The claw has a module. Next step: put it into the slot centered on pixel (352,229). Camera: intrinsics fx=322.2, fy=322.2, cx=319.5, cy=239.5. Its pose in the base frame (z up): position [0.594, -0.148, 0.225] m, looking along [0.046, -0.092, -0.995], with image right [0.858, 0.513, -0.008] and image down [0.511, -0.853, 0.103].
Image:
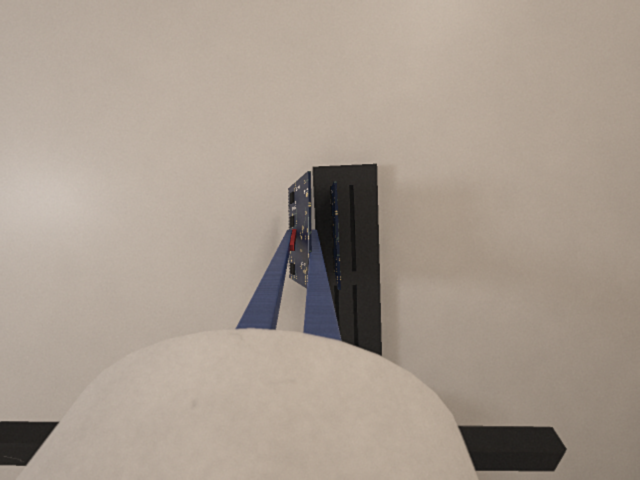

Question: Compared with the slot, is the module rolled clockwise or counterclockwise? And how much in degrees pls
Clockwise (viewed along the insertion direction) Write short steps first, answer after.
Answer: Across its leading end, its midline runs from x=289, y=189 to x=290, y=276
Matched to the slot, that would run from x=287, y=189 to x=292, y=276
So it's rolled about 3° clockwise
Answer: 3 deg clockwise

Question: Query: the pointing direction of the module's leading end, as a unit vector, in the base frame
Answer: [-0.19, -0.23, -0.96]

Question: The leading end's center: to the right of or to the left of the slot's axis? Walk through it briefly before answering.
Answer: Leading end at x=289, y=232, slot at x=352, y=229
Gap along the axis ≈ 10.6 mm
Pushed straight in, it lands at x=291, y=231
Its miss has a component of 61.5 px left
Scale that way ≈ 1.49 px/mm
Offset = 61.5 / 1.49 = 41.3 mm
Answer: Left

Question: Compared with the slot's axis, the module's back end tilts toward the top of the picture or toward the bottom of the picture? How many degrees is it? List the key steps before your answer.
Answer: Leading end at x=289, y=232
50 mm back along its center line: x=307, y=230
If it were straight, that would be at x=279, y=241
The difference has a component of 10.2 px toward the top of the picture
At about 2.04 px/mm, that's 10.2 / 2.04 = 5.0 mm
Its back end leans asin(5.0 / 50) = 6° that way, so its leading end points toward the bottom of the picture
Answer: 6 deg up

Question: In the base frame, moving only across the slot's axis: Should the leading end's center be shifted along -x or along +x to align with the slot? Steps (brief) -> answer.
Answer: Move right ≈ 41.2 mm, along [0.86, 0.51, 0.00]
Move toward the bottom of the picture ≈ -1.8 mm, along [0.51, -0.86, 0.00]
x: 41.2 × 0.86 + -1.8 × 0.51 = 34.5 mm
Answer: +x

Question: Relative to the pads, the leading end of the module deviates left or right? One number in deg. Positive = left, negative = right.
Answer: 16

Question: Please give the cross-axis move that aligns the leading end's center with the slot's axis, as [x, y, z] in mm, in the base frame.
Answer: [34.5, 22.7, 0.0]

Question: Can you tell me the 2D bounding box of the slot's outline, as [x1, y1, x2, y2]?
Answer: [349, 185, 355, 271]

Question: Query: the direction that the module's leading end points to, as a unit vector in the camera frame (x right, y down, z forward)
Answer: [-0.27, 0.00, 0.96]
